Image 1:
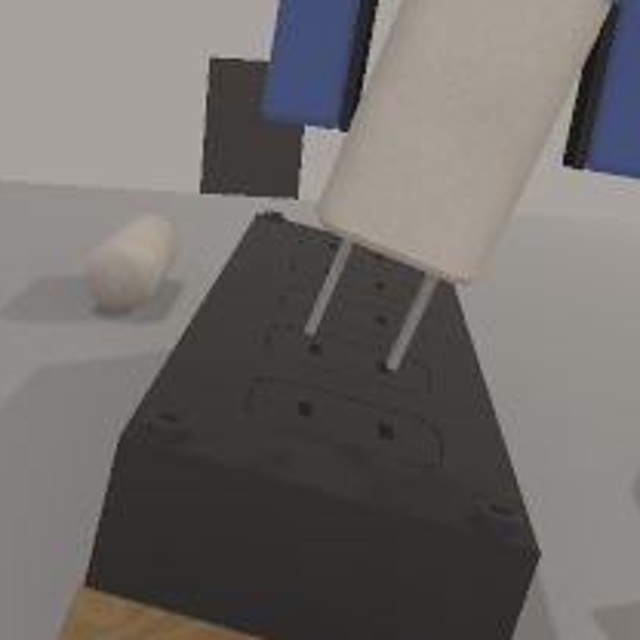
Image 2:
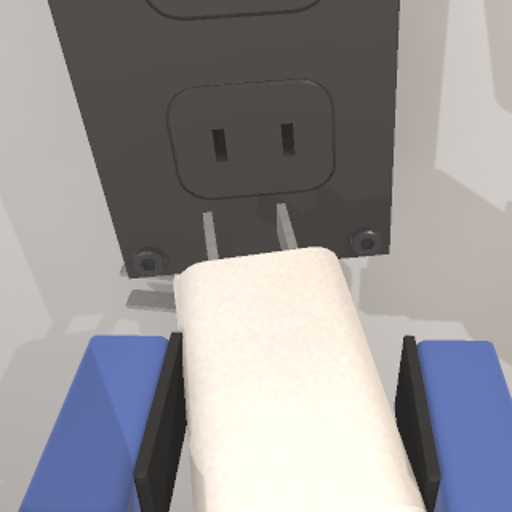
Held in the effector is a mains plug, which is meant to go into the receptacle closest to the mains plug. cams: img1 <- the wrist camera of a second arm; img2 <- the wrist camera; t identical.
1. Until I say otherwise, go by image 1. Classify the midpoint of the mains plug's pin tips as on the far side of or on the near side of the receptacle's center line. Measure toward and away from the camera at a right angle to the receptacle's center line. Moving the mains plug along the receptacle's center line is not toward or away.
Near side

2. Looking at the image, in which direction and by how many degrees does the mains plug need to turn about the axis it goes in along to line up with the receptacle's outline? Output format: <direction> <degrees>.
counterclockwise 3.7

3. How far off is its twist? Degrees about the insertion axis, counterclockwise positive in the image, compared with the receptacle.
-3.7

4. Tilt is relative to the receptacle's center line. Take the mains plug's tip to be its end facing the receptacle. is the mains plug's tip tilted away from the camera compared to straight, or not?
yes

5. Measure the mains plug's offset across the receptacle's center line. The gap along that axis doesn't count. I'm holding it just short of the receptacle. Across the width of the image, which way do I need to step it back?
To the right.

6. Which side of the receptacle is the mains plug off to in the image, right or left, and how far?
Left, 2.1 mm

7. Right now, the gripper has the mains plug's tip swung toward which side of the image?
Left

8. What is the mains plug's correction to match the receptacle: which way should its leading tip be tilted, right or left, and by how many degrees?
Right, 7.4 degrees
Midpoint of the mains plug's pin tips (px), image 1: (351, 346)
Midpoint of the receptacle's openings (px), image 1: (344, 420)
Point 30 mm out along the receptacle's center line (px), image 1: (399, 233)
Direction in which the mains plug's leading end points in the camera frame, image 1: [-0.34, 0.87, 0.35]
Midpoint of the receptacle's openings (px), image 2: (254, 142)
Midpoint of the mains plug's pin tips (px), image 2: (244, 220)
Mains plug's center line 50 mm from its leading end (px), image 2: (303, 505)
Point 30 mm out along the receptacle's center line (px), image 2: (257, 247)
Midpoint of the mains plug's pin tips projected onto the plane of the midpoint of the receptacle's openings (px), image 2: (244, 177)
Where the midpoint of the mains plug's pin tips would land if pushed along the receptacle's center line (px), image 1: (326, 431)

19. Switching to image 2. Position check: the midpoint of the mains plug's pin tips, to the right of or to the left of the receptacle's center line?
Left

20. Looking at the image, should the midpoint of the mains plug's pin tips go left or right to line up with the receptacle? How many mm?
Right, 2.0 mm
